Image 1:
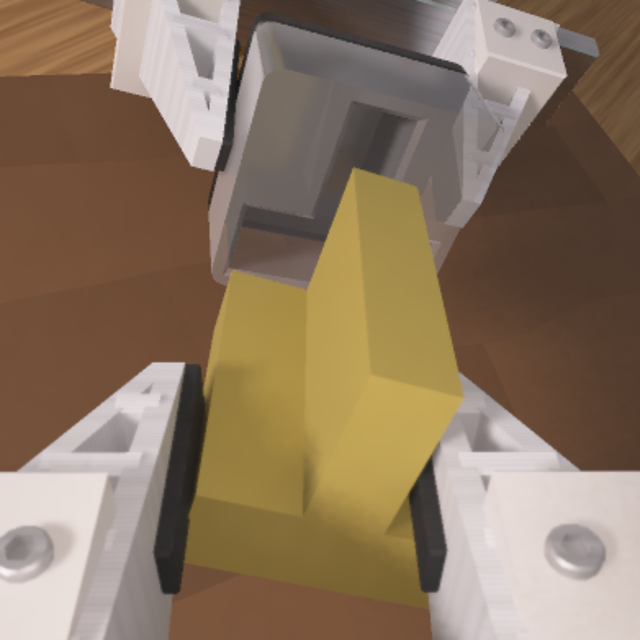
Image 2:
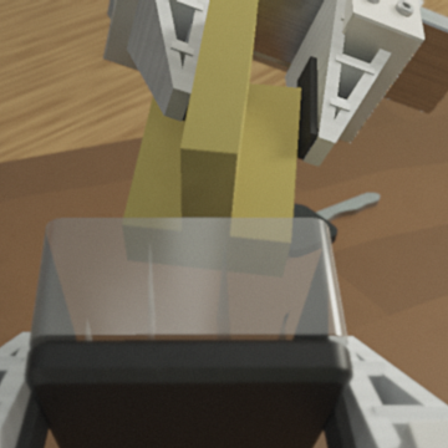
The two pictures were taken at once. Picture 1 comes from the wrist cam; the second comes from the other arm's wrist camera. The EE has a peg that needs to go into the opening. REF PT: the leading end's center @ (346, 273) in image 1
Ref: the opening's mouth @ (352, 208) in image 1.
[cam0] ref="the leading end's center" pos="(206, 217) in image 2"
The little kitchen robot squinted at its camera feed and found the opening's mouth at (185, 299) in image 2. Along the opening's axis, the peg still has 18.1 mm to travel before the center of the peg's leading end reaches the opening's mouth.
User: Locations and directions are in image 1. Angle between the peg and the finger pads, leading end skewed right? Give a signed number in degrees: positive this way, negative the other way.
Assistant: +1

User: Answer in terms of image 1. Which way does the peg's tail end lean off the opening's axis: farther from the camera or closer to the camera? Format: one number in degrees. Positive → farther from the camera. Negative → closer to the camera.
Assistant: -6

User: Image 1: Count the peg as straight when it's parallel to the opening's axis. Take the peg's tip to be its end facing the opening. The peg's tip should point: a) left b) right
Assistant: a

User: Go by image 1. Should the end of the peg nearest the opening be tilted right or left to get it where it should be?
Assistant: left

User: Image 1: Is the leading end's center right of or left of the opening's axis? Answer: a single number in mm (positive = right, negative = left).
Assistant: -3.5

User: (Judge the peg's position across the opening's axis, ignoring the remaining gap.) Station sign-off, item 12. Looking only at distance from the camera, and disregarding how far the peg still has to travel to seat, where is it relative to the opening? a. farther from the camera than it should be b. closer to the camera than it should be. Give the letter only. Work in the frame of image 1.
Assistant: b

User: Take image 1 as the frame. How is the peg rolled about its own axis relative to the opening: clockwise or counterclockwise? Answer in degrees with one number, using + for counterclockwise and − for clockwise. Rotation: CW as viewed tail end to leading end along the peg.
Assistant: -1
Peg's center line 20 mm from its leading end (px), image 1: (350, 359)
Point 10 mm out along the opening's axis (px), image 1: (362, 243)
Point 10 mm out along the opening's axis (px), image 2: (185, 251)
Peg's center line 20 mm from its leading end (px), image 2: (218, 138)
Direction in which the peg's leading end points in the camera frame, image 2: [-0.13, 0.87, -0.48]
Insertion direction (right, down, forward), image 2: [0.01, 0.86, -0.51]
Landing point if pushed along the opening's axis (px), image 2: (209, 301)
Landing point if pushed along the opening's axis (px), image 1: (329, 206)

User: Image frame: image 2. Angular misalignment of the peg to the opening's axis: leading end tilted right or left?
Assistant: Left

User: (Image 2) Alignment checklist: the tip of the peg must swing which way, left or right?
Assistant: right
